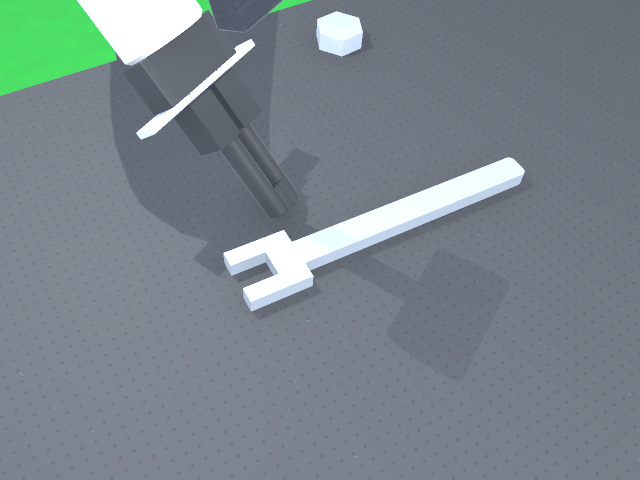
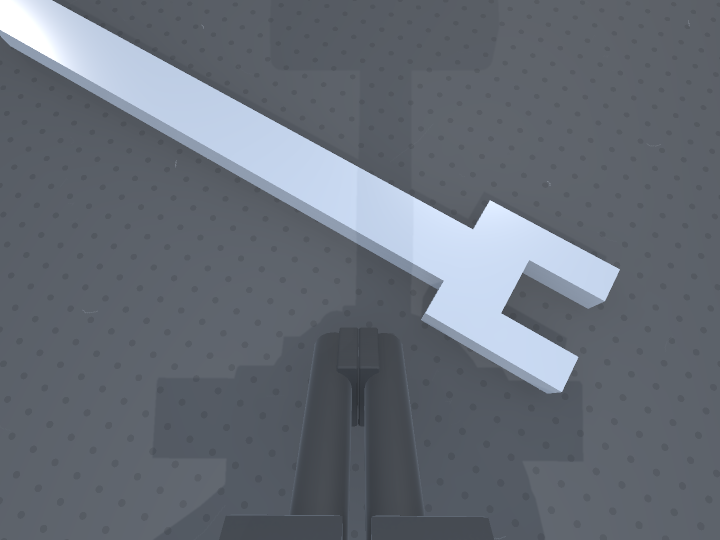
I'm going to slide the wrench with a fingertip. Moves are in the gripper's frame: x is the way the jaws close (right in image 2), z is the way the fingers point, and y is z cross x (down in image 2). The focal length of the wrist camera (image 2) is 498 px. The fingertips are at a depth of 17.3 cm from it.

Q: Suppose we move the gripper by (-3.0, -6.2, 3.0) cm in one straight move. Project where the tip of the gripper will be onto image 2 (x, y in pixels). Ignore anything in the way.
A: (274, 156)

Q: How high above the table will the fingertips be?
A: 2.8 cm

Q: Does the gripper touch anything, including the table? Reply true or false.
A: false

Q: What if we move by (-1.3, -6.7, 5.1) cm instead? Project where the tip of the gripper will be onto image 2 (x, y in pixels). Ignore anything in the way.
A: (325, 133)
